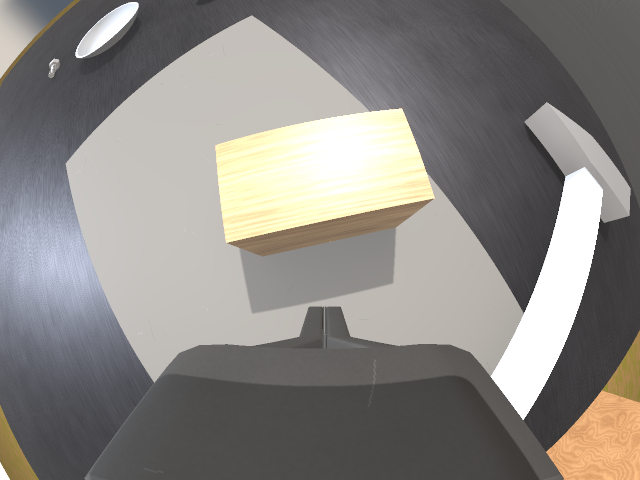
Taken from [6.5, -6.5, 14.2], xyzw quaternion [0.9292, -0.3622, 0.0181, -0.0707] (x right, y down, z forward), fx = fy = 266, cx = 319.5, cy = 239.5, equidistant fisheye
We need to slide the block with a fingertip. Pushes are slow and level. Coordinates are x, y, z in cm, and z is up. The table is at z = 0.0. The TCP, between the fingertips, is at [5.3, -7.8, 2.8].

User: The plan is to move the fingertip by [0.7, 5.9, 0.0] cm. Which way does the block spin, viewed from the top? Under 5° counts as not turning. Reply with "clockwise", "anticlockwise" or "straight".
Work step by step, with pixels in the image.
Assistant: The push goes from [324, 320] to [248, 209].
In the image, it goes mostly up.
The center of mass is at [321, 191].
The push's line passes left of the center of mass.
Pushing up, left of the center of mass, turns it clockwise.
Answer: clockwise
